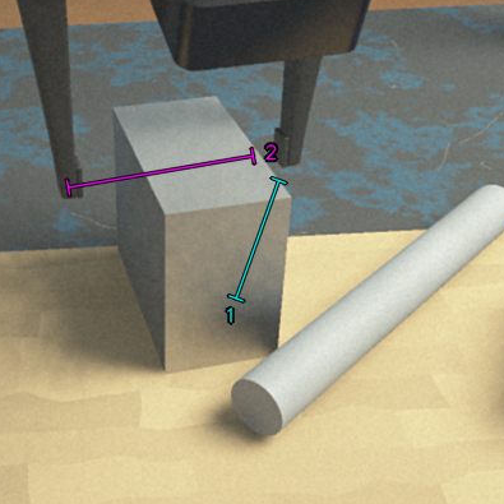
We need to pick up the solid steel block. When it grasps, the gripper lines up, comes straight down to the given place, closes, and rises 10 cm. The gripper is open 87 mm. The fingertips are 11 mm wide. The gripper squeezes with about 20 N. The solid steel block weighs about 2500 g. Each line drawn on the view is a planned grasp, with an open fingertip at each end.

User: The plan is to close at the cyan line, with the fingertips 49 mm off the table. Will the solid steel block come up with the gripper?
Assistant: No.
